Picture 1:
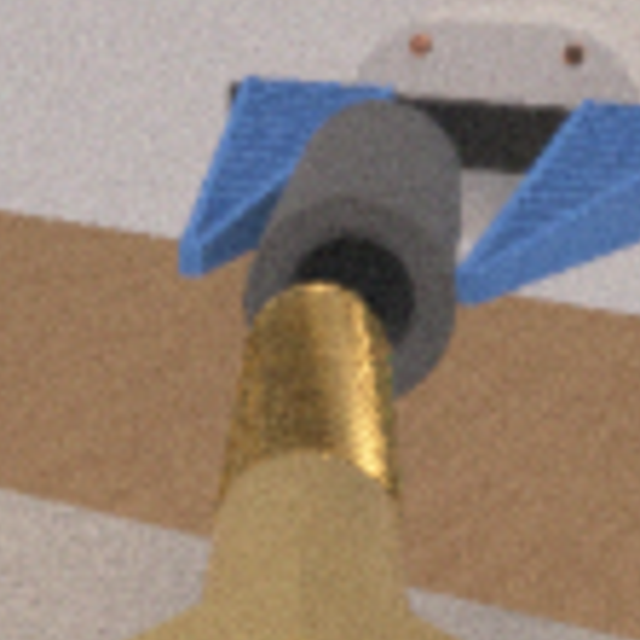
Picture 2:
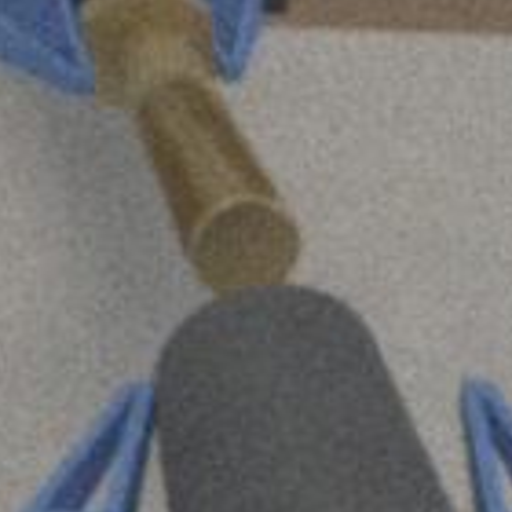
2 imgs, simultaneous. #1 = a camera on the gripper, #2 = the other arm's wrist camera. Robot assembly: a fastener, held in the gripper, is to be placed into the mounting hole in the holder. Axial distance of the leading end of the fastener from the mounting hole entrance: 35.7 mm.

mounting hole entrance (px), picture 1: (349, 306)
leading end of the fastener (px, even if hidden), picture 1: (316, 355)
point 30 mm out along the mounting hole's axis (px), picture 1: (335, 364)
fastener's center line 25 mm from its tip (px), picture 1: (313, 415)
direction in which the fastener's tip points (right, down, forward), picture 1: [0.01, -0.47, 0.88]
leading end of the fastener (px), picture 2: (246, 251)
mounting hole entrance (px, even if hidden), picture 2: (268, 384)
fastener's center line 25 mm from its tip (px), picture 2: (217, 191)
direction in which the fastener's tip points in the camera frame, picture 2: [0.27, 0.55, -0.79]
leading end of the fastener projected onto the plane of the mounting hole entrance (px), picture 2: (283, 365)
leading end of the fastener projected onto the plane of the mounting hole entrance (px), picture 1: (335, 286)

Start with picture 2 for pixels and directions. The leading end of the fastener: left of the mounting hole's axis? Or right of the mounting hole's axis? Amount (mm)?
2.9 mm right

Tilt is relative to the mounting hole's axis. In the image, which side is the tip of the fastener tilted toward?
Right

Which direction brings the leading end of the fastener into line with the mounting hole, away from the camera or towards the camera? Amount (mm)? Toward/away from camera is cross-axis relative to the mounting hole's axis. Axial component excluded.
2.3 mm away

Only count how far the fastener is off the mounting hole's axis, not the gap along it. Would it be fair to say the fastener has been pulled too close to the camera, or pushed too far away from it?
pulled

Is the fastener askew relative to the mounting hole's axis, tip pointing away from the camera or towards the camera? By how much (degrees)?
1 degree away
